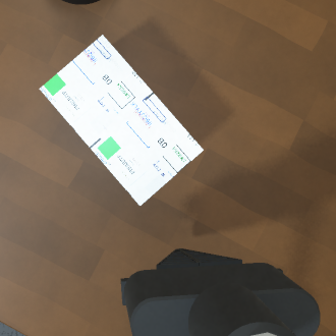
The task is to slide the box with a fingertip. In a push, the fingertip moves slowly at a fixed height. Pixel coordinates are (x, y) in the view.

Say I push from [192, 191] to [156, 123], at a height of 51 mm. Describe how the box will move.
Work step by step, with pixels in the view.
In the view, it goes mostly up.
The center of mass is at [117, 120].
The push's line passes right of the center of mass.
Pushing up, right of the center of mass, turns it counterclockwise.
Answer: It slides, and turns counterclockwise by about 15° (seen from above).
